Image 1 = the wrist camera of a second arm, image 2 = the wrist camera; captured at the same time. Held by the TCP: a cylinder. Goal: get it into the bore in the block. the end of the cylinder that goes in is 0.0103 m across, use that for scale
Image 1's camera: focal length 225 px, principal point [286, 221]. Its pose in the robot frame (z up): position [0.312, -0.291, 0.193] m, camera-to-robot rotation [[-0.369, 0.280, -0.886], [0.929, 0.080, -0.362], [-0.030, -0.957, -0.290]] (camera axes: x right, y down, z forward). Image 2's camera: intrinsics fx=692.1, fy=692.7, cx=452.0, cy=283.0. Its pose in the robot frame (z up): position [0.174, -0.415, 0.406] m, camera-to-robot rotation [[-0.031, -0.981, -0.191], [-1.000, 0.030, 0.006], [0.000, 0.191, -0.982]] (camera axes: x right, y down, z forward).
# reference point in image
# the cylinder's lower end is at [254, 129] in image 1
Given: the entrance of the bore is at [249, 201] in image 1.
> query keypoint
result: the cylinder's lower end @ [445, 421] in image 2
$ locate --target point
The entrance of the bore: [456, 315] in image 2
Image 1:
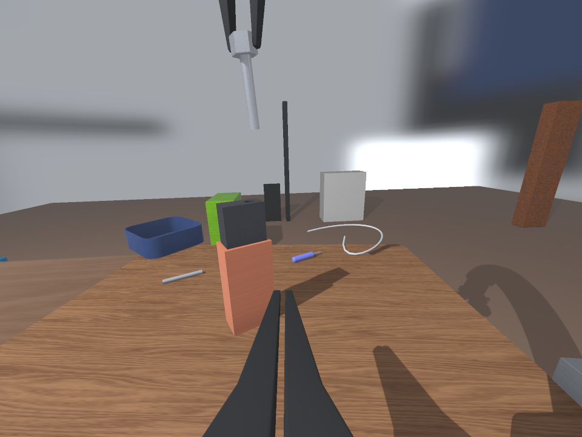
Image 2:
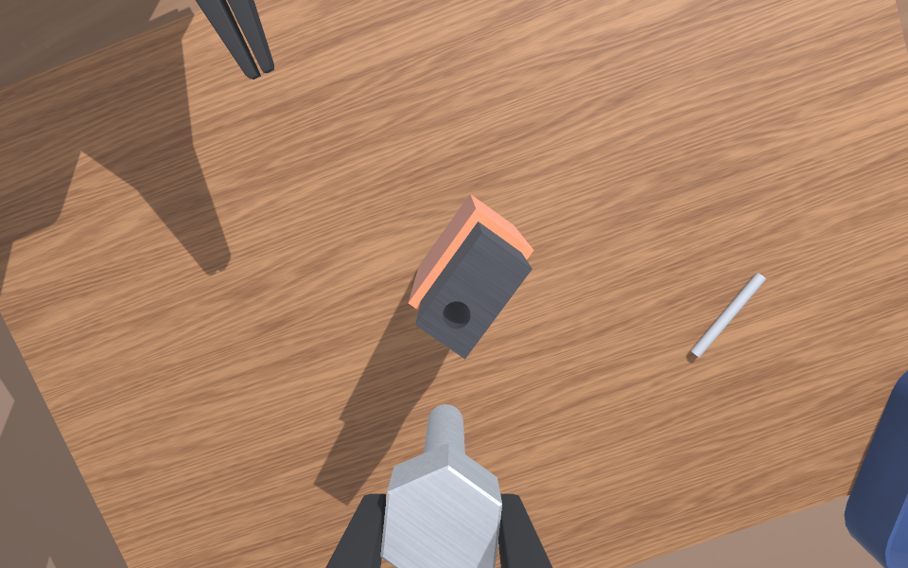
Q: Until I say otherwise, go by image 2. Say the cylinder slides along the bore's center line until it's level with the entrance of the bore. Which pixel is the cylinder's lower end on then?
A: [447, 351]
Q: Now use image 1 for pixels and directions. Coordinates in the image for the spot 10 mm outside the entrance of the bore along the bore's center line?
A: [248, 192]
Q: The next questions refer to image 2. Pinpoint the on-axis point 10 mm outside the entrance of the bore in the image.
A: [456, 321]
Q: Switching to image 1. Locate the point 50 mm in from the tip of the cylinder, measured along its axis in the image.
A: [246, 71]
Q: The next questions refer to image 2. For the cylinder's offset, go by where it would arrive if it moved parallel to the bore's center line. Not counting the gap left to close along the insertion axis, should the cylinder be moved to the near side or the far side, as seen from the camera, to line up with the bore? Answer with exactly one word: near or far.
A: near
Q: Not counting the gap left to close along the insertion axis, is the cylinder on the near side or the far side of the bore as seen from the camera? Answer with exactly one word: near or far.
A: far
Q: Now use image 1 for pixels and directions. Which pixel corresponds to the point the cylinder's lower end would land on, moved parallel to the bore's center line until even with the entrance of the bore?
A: [259, 199]
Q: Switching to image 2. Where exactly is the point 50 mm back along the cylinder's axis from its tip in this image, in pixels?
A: [443, 480]
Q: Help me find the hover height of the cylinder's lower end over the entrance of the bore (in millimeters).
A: 71 mm
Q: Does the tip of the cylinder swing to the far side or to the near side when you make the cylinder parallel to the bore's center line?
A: near side
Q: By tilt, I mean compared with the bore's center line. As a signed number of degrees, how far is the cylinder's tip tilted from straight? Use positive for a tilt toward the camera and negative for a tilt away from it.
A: -8°
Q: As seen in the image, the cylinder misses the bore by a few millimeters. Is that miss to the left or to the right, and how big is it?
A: To the left, 4 mm
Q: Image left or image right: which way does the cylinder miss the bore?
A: Image left
